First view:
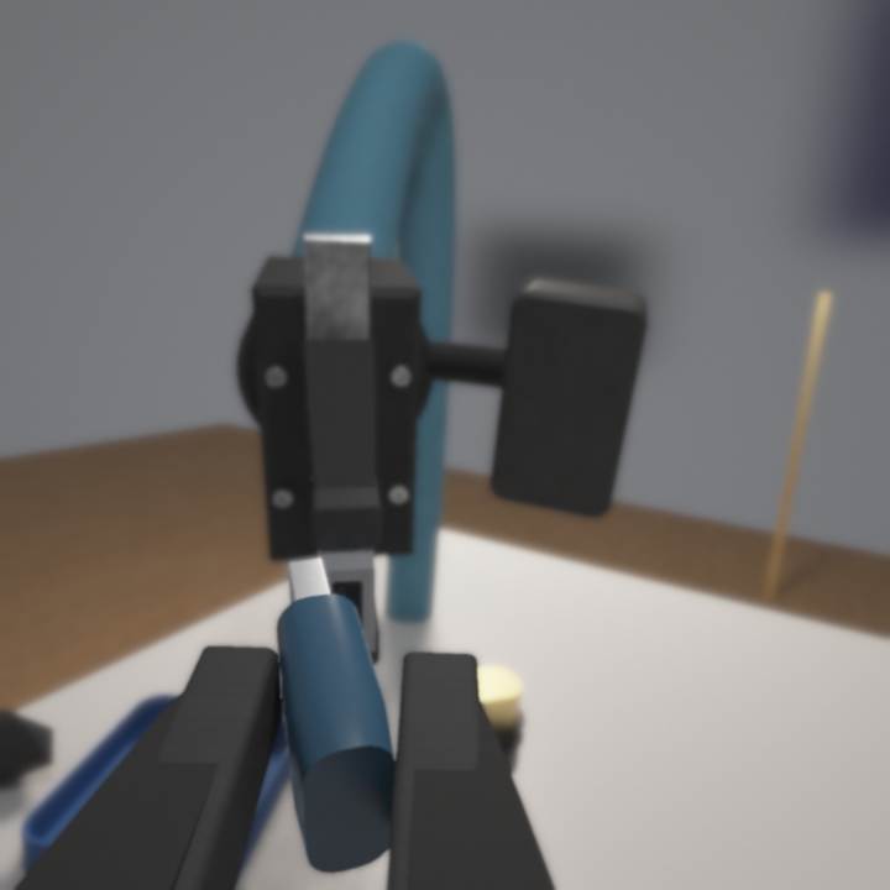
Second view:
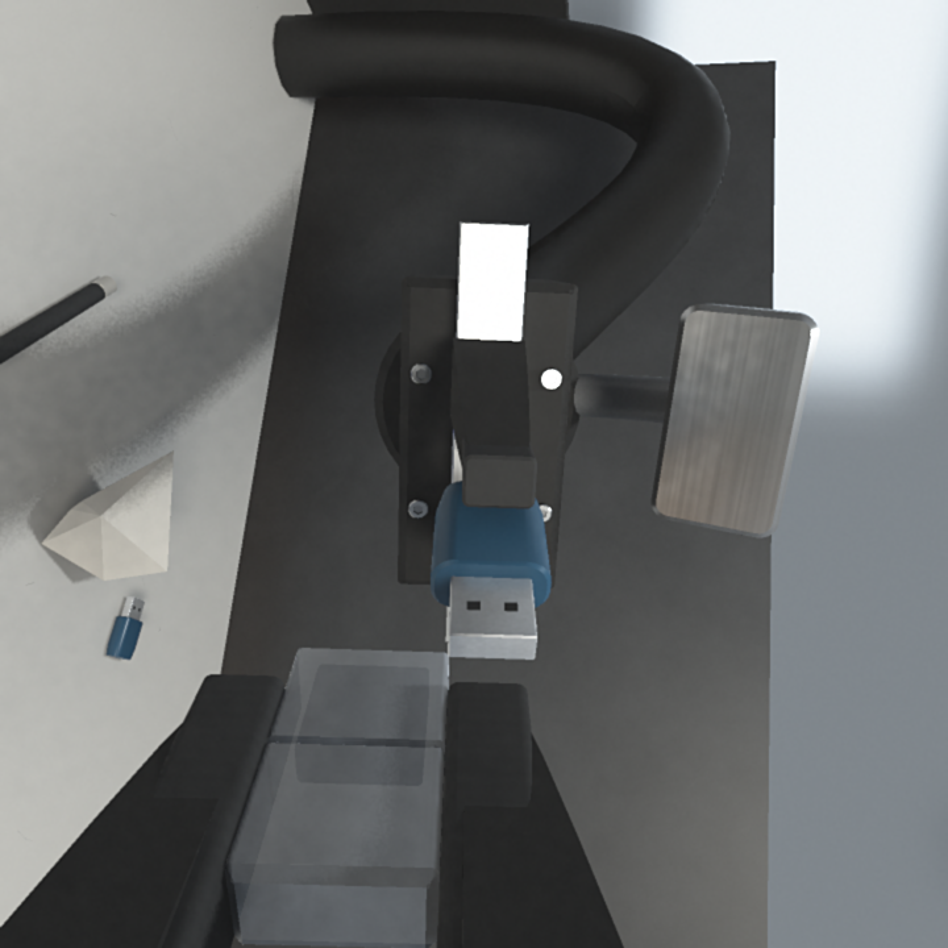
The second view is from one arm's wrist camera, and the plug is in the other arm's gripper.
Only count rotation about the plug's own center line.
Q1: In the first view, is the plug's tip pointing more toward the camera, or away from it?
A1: Away
